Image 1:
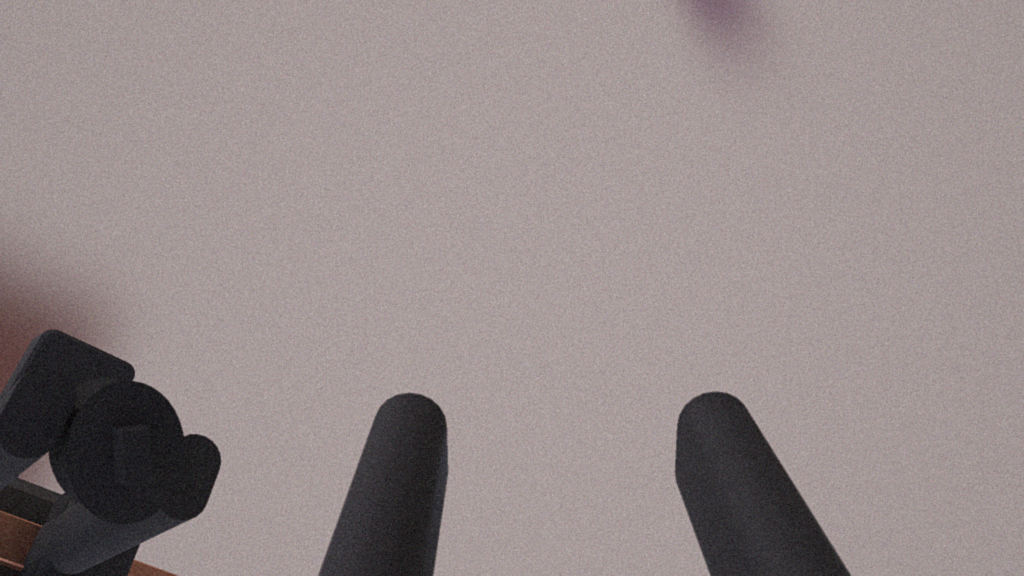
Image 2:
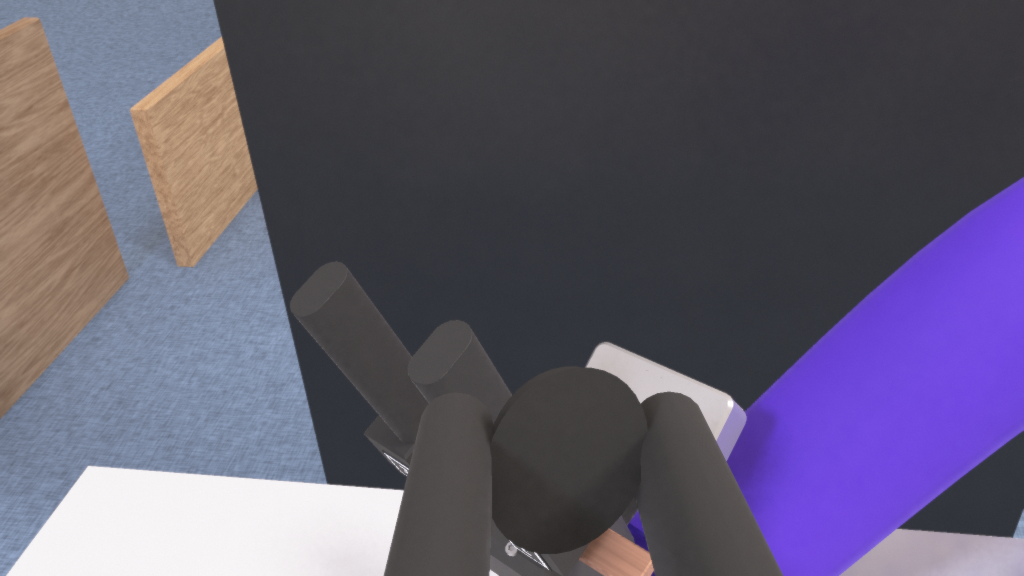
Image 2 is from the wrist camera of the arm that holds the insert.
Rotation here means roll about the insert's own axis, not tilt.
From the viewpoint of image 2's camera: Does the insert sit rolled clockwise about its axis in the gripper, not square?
yes

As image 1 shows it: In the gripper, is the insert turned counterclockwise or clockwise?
counterclockwise

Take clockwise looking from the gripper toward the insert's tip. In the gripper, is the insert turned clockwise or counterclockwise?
clockwise

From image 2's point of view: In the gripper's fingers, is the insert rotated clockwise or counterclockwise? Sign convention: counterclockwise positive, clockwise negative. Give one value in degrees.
-32
